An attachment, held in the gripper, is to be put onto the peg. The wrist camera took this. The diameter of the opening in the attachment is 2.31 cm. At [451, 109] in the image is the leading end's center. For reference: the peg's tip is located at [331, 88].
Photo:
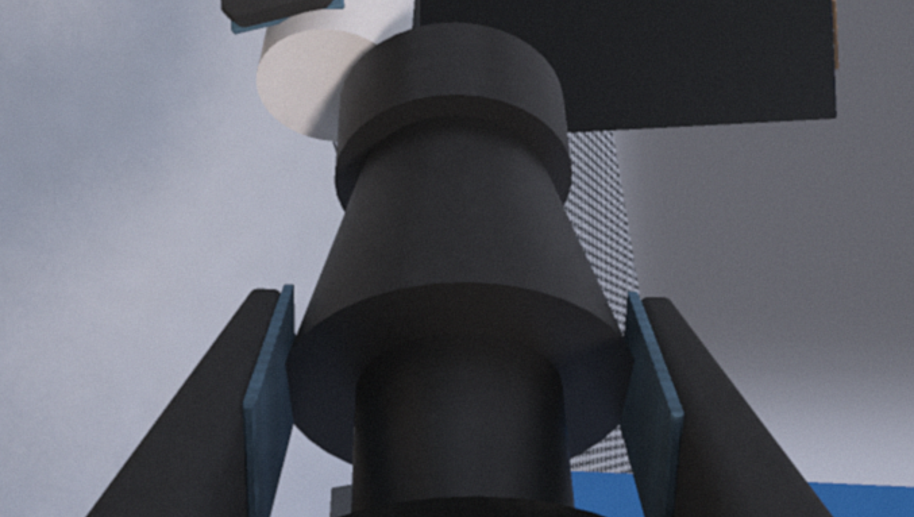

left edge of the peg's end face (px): [256, 80]
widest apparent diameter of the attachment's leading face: 223 px
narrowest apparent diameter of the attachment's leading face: 164 px
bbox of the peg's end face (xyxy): [256, 29, 406, 141]
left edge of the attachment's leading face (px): [339, 102]
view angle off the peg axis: 43°
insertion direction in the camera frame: [0.03, -0.73, 0.68]
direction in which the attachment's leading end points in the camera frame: [-0.01, -0.73, 0.68]

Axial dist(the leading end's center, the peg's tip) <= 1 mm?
yes
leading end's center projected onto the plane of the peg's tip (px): [451, 105]
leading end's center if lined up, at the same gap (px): [330, 92]

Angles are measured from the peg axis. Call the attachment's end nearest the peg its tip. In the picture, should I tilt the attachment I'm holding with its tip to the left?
No

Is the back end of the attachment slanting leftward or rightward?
It slants rightward.

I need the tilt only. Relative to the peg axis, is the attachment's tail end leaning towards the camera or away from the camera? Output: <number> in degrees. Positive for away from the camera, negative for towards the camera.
-1

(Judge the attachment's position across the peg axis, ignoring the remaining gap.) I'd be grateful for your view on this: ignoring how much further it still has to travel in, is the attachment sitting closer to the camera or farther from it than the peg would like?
farther
